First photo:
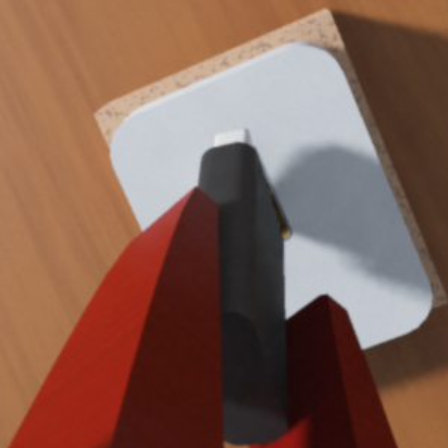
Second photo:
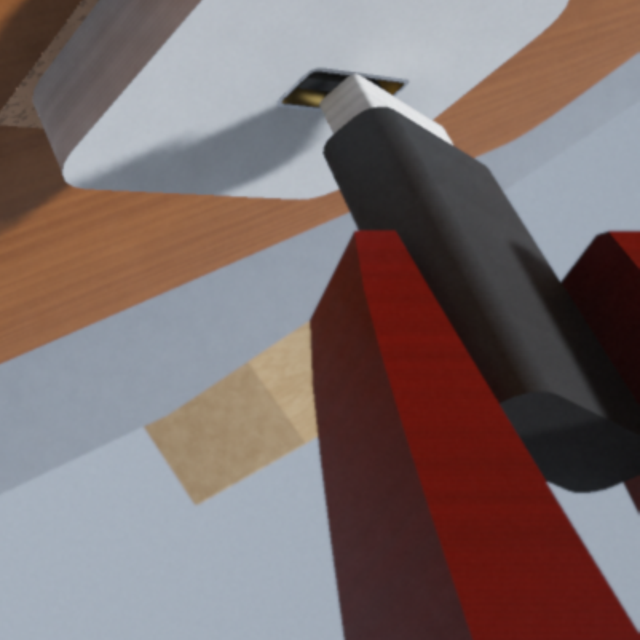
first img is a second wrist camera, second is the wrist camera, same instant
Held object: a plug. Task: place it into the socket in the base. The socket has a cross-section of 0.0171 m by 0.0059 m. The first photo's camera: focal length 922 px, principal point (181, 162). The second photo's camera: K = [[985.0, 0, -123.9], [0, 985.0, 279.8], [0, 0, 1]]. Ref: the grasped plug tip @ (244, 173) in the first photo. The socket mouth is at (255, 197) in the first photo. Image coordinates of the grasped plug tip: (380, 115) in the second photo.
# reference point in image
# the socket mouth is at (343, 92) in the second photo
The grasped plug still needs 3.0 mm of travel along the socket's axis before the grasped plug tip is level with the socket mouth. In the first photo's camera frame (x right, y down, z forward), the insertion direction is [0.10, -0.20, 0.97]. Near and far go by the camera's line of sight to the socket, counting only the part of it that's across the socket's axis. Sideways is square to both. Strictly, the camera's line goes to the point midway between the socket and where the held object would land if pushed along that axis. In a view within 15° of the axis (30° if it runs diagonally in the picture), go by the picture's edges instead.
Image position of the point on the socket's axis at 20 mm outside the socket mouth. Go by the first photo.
(252, 229)
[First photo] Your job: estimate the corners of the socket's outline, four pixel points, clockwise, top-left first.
(219, 157), (251, 144), (290, 235), (259, 248)
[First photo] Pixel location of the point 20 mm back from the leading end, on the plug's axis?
(241, 244)
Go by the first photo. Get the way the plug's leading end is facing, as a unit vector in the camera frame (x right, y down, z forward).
[0.08, -0.52, 0.85]
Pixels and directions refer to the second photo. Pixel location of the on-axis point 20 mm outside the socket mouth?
(425, 226)
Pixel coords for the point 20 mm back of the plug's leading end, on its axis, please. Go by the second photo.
(443, 229)
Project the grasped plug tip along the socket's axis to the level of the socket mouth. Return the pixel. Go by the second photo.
(369, 97)
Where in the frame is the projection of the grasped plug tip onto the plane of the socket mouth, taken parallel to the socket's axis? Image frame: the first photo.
(245, 169)
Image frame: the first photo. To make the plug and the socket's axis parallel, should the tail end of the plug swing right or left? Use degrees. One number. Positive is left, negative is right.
1
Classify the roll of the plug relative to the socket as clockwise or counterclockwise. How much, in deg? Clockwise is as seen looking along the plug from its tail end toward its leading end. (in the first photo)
9° clockwise
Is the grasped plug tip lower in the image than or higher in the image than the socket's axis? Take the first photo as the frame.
higher
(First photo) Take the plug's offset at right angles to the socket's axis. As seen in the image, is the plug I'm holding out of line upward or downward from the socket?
upward
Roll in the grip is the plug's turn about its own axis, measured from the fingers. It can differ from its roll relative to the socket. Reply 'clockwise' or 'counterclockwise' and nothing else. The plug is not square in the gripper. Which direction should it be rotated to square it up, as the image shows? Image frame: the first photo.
counterclockwise
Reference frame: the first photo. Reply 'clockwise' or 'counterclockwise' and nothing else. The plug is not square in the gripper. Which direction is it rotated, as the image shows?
clockwise
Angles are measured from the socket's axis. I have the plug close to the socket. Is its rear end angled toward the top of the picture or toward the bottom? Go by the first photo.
Bottom
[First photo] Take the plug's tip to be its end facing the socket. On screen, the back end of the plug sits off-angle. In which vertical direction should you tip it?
Up
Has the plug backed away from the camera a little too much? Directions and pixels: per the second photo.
Yes
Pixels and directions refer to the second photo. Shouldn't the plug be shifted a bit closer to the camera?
Yes
